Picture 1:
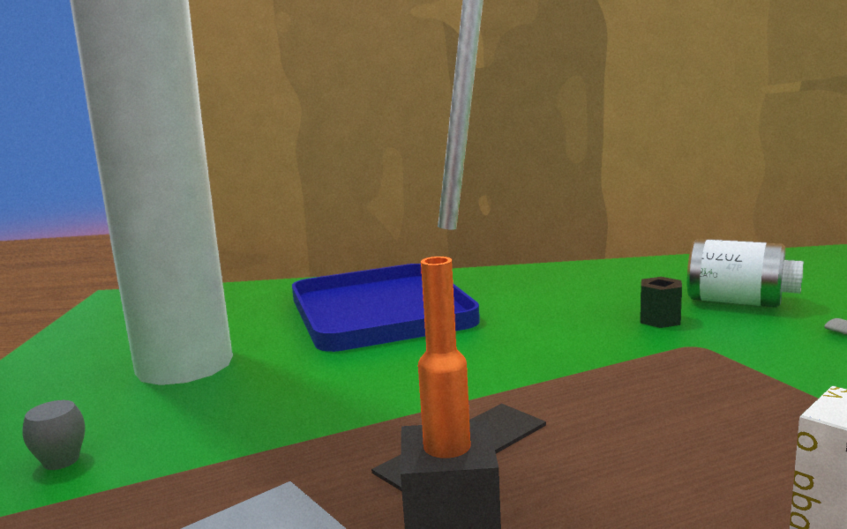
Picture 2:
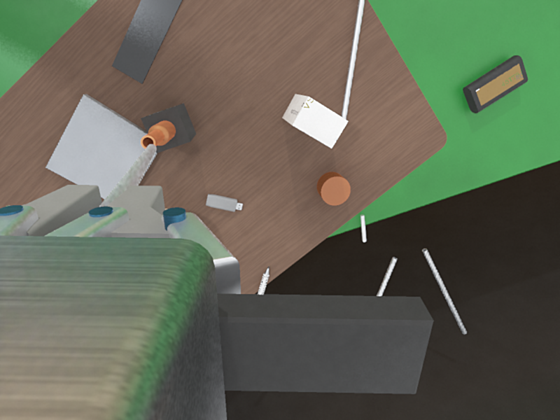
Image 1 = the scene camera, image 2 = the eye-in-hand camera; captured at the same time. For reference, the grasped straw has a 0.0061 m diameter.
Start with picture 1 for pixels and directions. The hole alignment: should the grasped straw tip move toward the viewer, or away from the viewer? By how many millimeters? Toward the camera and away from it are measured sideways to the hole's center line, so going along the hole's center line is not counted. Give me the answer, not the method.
away, 3.5 mm
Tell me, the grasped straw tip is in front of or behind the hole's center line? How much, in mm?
in front, 3.5 mm
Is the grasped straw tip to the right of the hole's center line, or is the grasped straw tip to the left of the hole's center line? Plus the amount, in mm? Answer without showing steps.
right, 4.1 mm
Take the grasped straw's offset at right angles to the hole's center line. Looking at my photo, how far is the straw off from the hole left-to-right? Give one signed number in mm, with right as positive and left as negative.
+4.1 mm
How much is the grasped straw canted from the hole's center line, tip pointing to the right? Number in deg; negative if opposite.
-9.4
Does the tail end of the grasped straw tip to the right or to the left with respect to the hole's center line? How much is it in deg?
right, 9.4 deg
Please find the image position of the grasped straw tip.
(447, 227)
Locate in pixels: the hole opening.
(436, 260)
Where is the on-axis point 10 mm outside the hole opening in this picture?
(434, 231)
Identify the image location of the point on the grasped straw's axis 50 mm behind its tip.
(465, 66)
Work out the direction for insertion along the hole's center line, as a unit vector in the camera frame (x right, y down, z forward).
[0.06, 0.96, 0.27]
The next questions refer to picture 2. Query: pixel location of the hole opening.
(148, 142)
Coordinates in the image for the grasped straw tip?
(151, 148)
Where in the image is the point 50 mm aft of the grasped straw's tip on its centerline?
(145, 158)
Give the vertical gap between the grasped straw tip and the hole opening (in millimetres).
11.8 mm
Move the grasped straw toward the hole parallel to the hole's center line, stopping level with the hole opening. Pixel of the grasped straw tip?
(155, 145)
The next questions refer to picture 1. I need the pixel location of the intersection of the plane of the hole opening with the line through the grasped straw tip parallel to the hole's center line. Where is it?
(449, 262)
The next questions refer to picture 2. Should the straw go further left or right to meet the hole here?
left
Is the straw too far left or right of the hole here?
right
